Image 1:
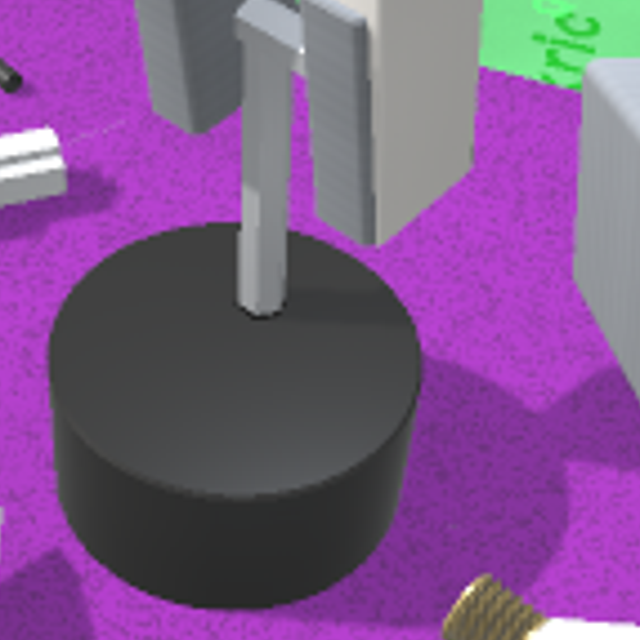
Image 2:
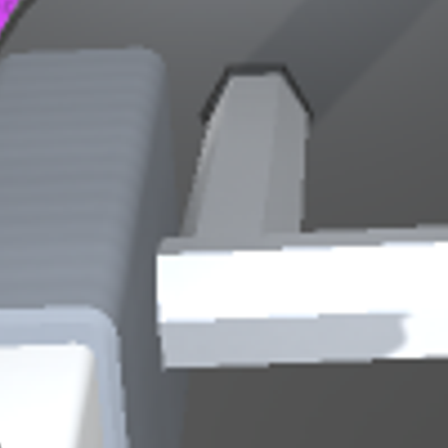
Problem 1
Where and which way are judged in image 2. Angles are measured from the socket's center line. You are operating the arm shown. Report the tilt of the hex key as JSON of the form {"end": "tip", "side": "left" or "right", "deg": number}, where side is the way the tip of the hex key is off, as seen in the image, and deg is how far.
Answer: {"end": "tip", "side": "right", "deg": 2.4}
